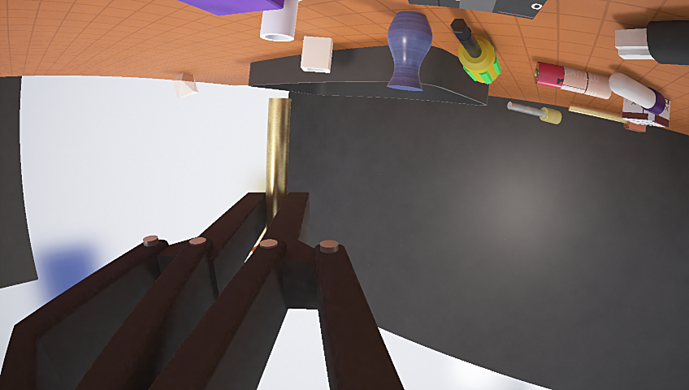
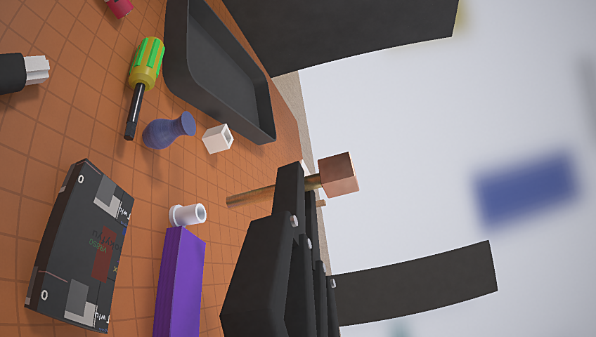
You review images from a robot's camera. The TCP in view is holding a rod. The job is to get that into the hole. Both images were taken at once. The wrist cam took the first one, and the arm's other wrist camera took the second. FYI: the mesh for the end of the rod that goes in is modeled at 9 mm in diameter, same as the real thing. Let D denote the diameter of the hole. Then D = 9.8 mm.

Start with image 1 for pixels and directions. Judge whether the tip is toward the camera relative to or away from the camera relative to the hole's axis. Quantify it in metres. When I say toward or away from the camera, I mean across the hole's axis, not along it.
toward, 0.001 m
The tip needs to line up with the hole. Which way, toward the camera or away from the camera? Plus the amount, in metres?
away, 0.001 m
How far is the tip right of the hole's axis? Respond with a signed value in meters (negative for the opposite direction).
0.004
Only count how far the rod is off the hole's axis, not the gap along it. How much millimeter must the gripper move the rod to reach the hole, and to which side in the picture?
4 mm to the left
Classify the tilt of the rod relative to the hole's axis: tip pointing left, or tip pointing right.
left
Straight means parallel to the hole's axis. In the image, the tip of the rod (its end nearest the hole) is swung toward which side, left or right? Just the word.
left
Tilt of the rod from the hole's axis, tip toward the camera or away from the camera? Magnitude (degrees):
toward, 0.5°
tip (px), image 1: [279, 98]
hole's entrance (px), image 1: [276, 37]
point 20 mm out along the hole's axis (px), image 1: [271, 86]
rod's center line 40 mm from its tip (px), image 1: [276, 196]
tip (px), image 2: [229, 203]
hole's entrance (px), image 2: [201, 213]
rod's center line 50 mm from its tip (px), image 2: [302, 184]
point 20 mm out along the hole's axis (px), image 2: [225, 208]
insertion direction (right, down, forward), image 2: [-0.95, 0.22, 0.21]
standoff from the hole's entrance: 0.025 m
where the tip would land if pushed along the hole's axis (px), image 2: [198, 209]
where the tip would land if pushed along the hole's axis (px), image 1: [286, 37]
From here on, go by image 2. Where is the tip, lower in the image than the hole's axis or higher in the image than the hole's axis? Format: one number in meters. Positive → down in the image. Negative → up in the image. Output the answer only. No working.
-0.003
